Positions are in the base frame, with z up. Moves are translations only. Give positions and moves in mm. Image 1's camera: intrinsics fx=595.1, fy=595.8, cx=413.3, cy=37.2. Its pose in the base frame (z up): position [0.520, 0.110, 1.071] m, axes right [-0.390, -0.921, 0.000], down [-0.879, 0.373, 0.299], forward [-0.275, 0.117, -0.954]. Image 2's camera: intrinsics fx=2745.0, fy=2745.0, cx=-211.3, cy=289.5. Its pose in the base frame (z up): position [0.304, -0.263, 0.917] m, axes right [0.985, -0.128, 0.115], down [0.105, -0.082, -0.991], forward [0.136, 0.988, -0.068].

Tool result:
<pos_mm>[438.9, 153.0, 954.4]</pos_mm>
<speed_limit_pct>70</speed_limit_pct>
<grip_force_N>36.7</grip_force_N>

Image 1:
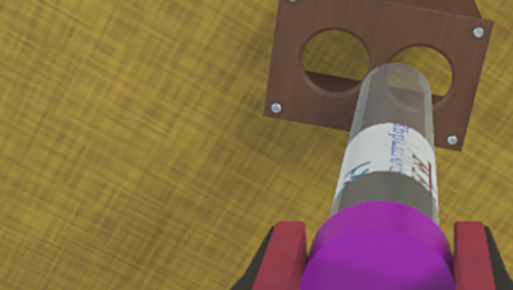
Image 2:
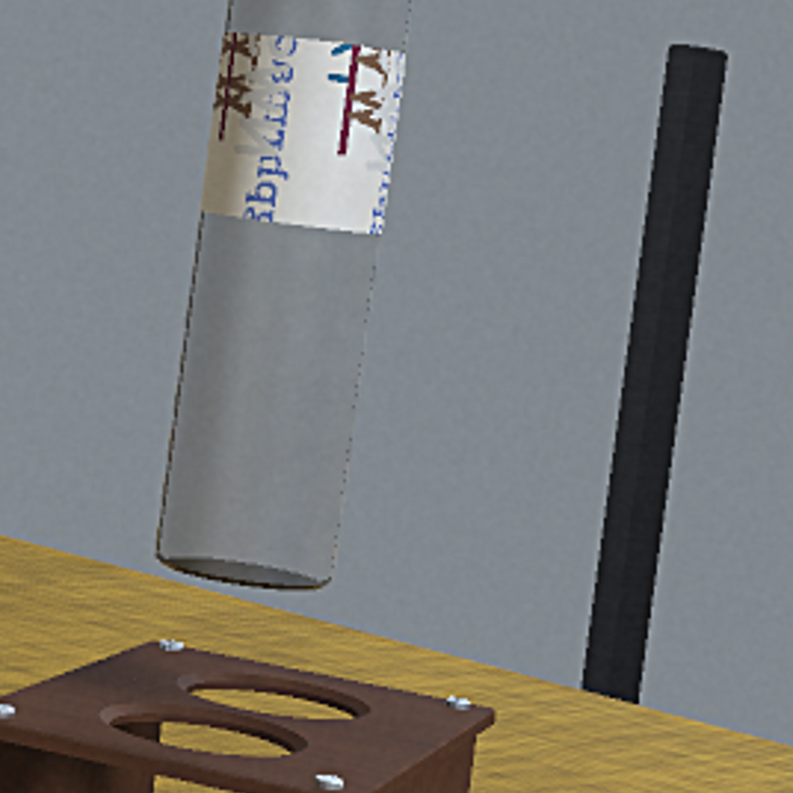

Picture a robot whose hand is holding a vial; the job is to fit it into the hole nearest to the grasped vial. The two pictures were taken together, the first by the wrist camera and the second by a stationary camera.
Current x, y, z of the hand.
[438.9, 153.0, 954.4]
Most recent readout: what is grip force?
36.7 N
